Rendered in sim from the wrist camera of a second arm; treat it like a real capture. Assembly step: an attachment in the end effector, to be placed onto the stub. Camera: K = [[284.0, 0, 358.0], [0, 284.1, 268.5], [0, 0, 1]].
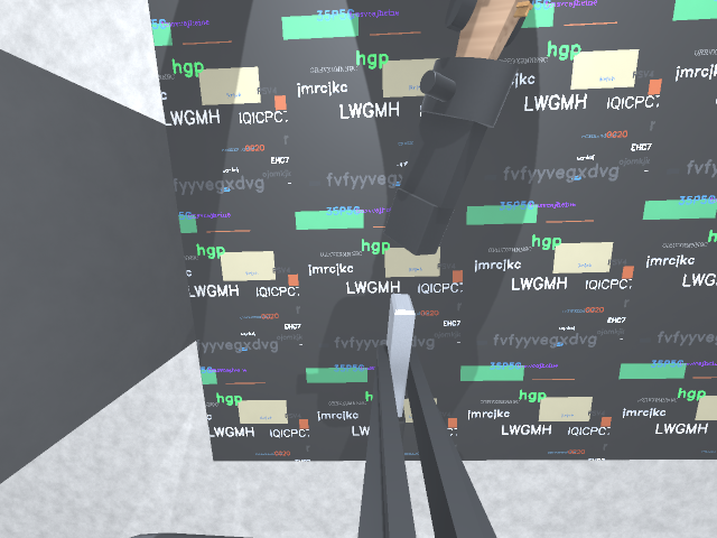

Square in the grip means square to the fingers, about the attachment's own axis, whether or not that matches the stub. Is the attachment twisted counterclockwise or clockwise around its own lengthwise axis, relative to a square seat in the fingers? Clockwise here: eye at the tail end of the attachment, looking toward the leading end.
counterclockwise
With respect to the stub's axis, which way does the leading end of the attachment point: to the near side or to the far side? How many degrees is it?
3° to the far side
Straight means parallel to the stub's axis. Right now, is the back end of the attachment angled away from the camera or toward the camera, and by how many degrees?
Toward the camera, 3 degrees
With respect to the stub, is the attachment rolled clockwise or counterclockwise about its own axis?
counterclockwise
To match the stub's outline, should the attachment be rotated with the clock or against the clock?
with
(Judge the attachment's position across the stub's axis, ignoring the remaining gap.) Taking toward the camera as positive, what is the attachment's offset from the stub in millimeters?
-14.3 mm
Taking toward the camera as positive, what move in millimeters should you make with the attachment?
14.3 mm
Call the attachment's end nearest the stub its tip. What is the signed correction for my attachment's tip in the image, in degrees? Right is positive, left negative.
13°
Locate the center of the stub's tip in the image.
(402, 301)
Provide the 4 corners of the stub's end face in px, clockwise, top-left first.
(392, 292), (408, 293), (414, 311), (395, 310)
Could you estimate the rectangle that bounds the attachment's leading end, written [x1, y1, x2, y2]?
[382, 233, 436, 256]
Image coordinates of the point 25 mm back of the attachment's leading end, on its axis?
(431, 179)
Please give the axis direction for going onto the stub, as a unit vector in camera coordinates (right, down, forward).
[-0.04, 0.93, 0.37]
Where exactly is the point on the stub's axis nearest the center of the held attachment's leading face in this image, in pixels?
(407, 254)
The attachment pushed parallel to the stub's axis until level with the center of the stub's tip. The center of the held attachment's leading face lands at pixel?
(404, 285)
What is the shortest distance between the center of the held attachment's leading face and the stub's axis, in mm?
14.3
